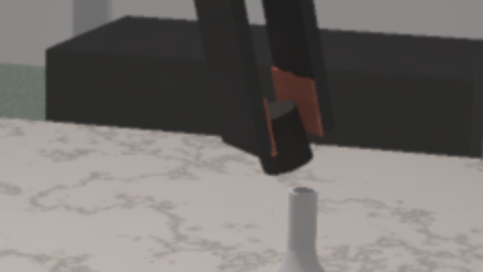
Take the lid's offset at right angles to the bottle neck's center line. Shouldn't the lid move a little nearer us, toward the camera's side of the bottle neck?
No

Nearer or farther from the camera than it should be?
nearer

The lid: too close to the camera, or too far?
Too close

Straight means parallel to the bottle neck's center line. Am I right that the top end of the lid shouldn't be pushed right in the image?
No

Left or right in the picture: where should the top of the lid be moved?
Right

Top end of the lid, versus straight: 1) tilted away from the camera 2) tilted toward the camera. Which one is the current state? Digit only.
2

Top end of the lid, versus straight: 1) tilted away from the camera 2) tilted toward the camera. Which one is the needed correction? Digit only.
1

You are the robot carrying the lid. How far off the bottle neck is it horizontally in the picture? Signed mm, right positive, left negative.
-5.4 mm
